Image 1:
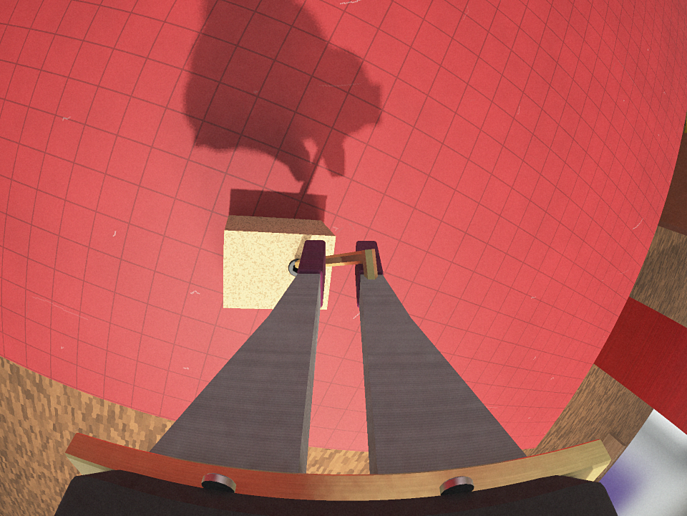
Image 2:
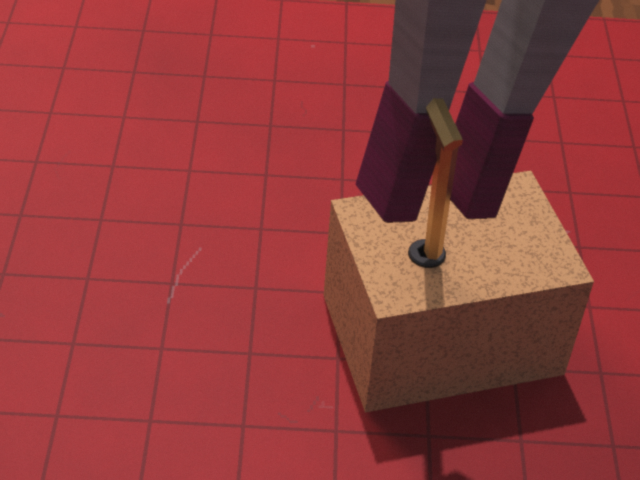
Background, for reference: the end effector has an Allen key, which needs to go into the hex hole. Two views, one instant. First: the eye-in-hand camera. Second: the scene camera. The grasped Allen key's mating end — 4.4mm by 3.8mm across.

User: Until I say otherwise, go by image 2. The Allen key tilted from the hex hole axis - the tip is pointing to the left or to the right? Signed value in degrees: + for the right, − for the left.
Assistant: +1

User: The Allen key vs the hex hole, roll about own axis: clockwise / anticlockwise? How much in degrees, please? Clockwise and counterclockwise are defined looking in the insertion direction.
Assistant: anticlockwise, 6 degrees

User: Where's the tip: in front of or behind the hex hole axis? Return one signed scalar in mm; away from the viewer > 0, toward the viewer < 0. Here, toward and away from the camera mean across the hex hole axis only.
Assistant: -2.6

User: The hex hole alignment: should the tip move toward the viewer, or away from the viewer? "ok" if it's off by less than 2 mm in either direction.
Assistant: away

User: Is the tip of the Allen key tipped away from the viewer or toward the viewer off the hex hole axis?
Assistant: away

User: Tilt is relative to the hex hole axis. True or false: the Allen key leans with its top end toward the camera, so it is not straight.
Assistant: True
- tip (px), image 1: (298,264)
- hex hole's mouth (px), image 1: (297,268)
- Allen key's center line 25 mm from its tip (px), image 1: (319,262)
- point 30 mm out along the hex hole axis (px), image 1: (307,293)
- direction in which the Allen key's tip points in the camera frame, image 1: [-0.46, 0.06, 0.88]
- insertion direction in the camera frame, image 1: [-0.26, -0.32, 0.91]
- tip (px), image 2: (433,252)
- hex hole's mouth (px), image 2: (427,251)
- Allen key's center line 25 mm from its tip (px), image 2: (438,213)
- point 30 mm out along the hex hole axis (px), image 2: (442,158)
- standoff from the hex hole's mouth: 2.6 mm
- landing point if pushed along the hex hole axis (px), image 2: (431,259)
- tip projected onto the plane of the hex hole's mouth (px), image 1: (297,262)

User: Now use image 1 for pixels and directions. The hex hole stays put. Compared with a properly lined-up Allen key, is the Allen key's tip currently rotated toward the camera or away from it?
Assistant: The tip is rotated 15° away from the camera.

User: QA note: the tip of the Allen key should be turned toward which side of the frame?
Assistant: Right

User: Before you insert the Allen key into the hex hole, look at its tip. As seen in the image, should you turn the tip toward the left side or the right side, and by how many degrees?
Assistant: The right side, 19 degrees
